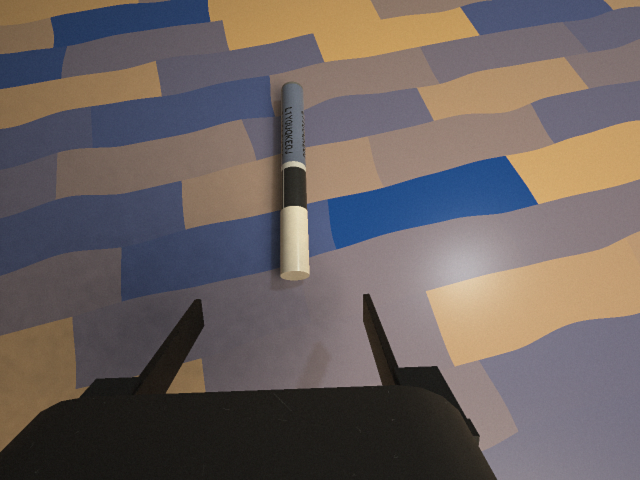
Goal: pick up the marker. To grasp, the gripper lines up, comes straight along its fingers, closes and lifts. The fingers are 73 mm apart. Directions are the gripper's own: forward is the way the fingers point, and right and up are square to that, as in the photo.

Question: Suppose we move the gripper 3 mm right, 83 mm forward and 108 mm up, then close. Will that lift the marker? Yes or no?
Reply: No

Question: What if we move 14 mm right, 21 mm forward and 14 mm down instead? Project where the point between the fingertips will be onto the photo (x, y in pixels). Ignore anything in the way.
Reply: [313, 315]

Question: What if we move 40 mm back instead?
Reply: [275, 360]
